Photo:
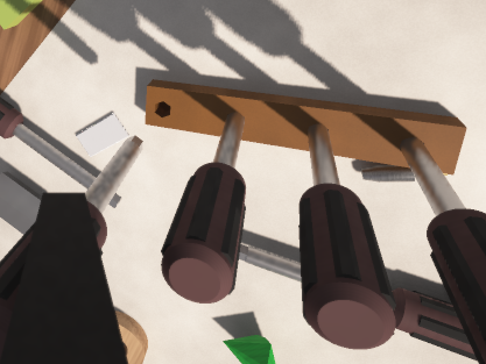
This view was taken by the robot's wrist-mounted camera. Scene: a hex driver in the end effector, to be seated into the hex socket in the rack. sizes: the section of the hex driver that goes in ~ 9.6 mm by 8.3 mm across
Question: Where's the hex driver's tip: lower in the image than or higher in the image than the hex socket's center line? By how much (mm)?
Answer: lower, 4.7 mm

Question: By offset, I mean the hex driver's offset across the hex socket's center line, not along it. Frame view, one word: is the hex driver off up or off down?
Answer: down

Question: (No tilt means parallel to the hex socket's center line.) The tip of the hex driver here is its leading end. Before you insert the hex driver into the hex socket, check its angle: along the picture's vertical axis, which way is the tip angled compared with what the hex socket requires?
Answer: Down

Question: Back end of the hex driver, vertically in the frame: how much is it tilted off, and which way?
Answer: 5°, up
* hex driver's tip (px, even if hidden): [134, 143]
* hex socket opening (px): [162, 109]
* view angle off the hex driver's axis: 23°
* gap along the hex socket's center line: 41.2 mm
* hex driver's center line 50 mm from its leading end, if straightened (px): [101, 191]
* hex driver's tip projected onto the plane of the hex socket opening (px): [154, 116]
